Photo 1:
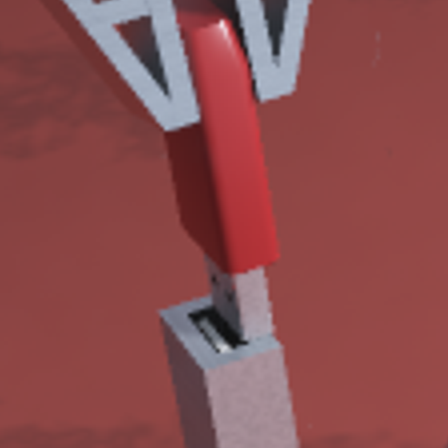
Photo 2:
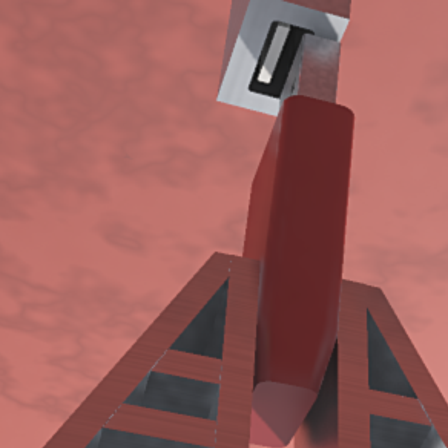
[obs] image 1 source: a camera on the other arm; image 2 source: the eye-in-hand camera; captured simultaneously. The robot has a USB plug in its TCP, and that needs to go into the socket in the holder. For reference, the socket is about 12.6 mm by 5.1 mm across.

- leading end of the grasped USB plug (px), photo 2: (309, 70)
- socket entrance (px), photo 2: (280, 61)
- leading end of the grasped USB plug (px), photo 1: (243, 319)
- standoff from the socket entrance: 0.2 mm
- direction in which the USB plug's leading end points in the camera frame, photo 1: [0.14, 0.79, 0.59]
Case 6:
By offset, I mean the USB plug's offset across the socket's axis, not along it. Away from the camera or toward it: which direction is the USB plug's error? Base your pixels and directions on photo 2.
Away from the camera.
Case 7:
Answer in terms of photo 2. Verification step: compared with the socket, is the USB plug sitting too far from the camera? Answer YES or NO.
YES
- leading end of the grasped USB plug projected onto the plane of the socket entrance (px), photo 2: (309, 69)
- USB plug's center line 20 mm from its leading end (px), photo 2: (295, 205)
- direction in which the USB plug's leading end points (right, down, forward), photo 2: [0.07, -0.87, 0.50]
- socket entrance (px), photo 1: (218, 328)
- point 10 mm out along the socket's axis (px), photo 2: (272, 127)
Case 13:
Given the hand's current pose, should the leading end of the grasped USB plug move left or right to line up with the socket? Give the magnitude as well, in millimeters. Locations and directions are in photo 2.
3.6 mm left
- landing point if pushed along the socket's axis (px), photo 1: (243, 320)
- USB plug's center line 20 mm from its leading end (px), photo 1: (220, 191)
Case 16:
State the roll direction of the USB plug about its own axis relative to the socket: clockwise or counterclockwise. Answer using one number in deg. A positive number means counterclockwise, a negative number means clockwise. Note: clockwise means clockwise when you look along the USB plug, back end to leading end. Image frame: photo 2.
1.0
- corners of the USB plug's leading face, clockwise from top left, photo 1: (212, 306), (242, 296), (274, 333), (244, 343)
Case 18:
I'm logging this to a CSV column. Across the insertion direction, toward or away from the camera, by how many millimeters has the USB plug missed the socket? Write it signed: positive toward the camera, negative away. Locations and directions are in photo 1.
-1.0
